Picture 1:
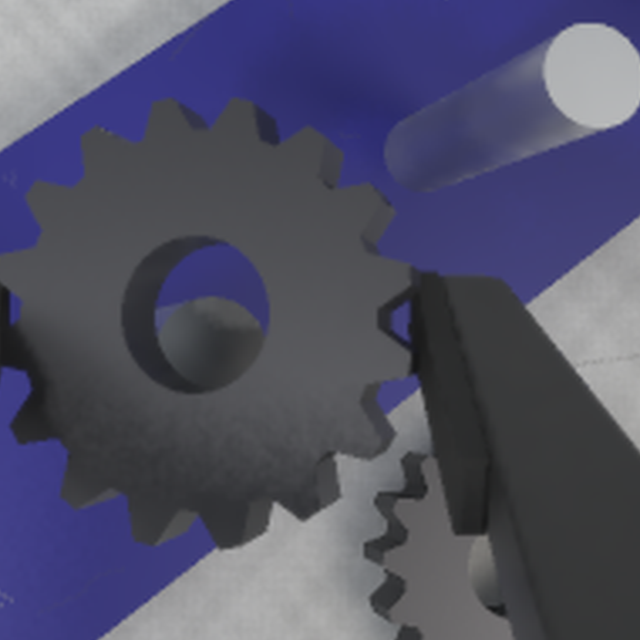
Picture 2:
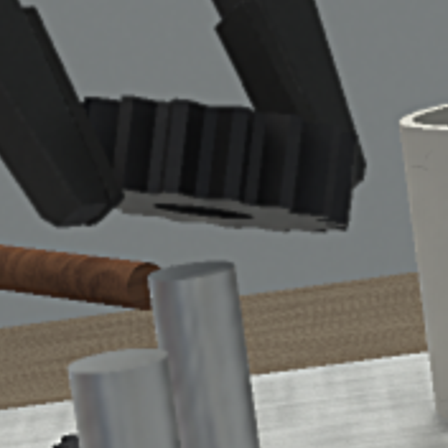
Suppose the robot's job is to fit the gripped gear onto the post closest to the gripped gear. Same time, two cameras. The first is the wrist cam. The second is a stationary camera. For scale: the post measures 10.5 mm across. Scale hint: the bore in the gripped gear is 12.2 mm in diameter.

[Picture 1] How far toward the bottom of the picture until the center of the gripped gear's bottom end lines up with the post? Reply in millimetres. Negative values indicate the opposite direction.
3

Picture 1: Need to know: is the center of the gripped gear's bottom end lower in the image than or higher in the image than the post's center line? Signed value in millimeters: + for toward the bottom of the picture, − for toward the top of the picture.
-3

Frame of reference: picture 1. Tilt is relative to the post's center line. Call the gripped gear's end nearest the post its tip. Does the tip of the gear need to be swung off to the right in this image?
No.

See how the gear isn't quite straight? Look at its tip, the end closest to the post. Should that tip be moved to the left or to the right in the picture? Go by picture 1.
Left
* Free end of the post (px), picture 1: (211,357)
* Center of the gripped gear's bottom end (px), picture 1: (223,316)
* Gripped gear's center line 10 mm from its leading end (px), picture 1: (196,313)
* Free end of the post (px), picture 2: (191,270)
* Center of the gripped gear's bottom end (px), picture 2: (203,211)
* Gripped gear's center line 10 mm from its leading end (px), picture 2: (213,128)
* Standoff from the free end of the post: 7 mm
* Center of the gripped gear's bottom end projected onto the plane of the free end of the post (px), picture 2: (211,271)
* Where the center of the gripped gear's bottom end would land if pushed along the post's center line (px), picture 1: (211,318)
